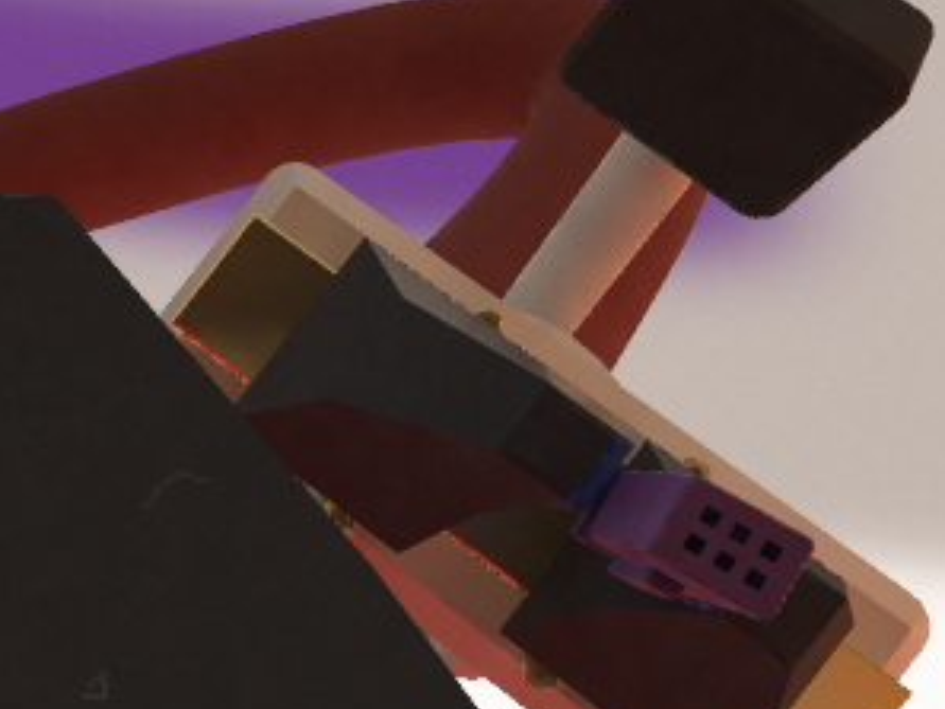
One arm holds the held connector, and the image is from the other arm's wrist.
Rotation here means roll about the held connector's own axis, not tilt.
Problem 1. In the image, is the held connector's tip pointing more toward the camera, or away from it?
Toward
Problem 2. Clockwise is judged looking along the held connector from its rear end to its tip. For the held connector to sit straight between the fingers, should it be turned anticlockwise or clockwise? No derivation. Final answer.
Anticlockwise
